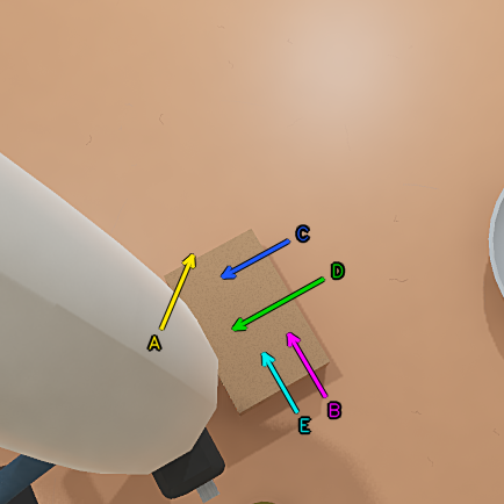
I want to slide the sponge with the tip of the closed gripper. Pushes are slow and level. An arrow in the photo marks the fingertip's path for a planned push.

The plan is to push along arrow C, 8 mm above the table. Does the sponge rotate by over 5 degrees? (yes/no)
yes
